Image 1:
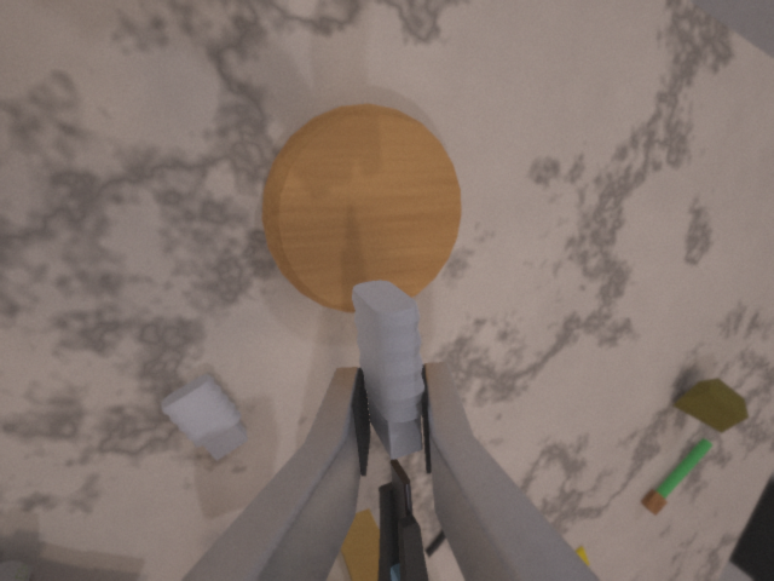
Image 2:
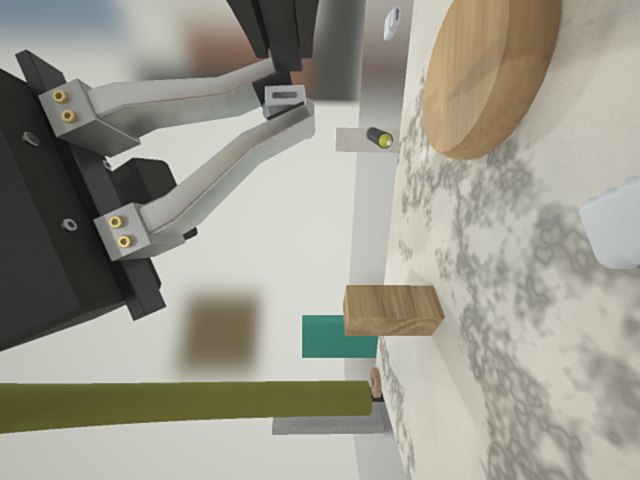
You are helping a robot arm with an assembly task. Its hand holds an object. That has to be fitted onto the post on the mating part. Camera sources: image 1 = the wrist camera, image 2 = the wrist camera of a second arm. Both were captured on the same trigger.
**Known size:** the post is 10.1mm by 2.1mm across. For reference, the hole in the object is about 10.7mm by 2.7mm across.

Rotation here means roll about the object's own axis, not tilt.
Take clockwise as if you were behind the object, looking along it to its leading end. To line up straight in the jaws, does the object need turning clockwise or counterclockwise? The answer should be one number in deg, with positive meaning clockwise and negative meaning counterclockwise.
22

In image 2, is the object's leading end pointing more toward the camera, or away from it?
toward

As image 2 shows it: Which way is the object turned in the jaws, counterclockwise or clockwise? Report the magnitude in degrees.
clockwise, 22°

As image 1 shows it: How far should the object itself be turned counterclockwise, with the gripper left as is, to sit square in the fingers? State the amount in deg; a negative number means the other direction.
-22
